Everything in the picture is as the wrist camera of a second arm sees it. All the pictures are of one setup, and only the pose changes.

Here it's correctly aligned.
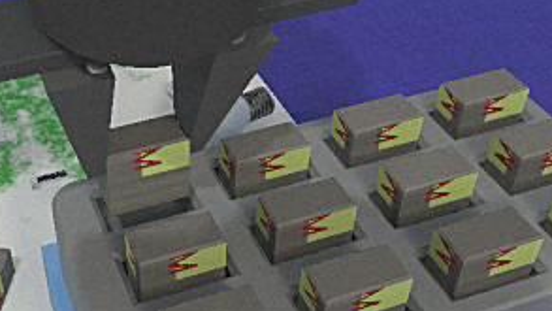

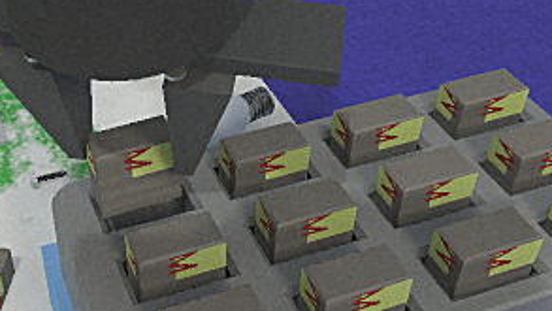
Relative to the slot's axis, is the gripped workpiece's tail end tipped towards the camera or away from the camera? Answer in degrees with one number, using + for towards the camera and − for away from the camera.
-2
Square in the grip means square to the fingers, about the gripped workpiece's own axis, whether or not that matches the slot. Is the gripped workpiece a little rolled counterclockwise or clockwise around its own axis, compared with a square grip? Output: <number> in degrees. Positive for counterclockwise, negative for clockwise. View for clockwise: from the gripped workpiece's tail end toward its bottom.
32
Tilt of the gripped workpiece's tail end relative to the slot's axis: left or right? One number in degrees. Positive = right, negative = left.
-2
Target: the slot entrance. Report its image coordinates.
(144, 199)
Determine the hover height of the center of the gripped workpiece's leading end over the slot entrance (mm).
0.6

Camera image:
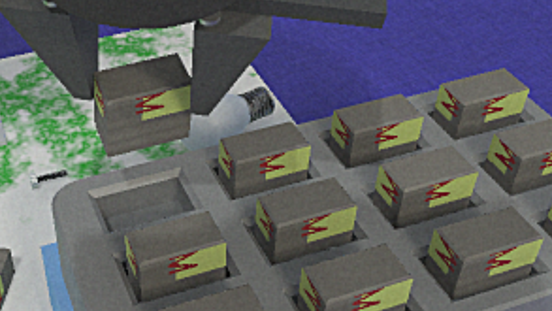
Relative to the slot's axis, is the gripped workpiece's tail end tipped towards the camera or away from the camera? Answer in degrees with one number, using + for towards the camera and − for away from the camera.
10
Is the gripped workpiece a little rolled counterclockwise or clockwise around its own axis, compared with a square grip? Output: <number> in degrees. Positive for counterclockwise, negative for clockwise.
28
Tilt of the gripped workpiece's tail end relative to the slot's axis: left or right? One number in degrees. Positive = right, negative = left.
3
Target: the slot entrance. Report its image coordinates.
(144, 199)
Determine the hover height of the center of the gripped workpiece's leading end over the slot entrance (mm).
23.3

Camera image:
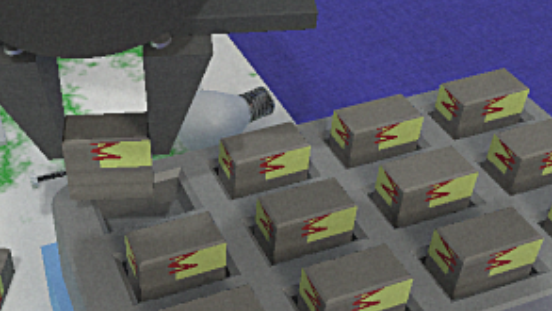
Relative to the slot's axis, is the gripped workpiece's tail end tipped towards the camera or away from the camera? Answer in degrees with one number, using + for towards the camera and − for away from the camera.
0
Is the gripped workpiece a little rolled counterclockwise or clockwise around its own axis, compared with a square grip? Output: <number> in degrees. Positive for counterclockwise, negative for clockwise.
0
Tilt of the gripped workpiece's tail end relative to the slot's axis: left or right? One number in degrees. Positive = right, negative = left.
-1
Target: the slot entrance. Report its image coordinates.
(144, 199)
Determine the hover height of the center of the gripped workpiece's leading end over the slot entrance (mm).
5.4

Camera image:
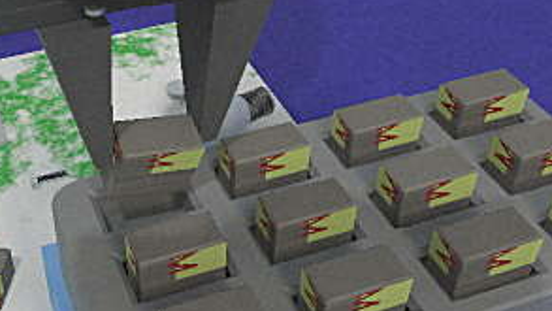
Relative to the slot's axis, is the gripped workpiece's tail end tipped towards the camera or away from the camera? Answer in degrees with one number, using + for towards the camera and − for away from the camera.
13
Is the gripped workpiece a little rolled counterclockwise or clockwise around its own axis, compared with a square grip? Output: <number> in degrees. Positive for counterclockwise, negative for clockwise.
-2
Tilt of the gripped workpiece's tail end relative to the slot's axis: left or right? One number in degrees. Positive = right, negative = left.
15
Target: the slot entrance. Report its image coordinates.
(144, 199)
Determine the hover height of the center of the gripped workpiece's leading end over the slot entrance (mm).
5.9

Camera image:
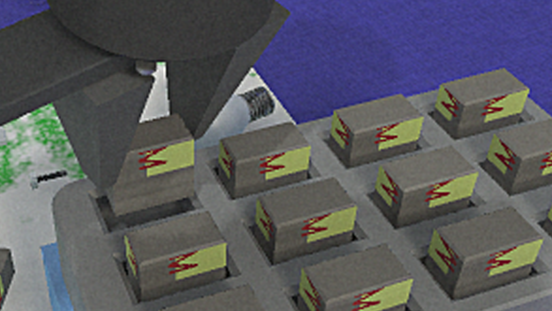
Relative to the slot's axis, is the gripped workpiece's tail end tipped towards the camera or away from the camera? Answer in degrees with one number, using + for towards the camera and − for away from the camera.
0
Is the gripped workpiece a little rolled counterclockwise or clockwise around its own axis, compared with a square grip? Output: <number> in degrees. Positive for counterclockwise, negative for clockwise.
-19
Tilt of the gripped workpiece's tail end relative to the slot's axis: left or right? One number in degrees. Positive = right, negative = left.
0
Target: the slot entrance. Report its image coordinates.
(144, 199)
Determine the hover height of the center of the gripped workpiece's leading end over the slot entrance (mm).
2.6

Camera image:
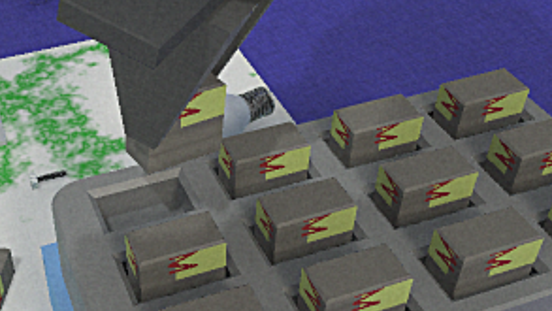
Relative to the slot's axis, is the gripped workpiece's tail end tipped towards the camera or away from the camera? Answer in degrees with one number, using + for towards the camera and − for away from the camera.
-5
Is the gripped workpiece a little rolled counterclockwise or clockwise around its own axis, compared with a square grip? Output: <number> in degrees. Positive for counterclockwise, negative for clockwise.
-31
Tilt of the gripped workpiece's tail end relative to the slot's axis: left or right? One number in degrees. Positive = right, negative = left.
3
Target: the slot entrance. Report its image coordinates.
(144, 199)
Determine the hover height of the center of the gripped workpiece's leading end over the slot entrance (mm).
18.8
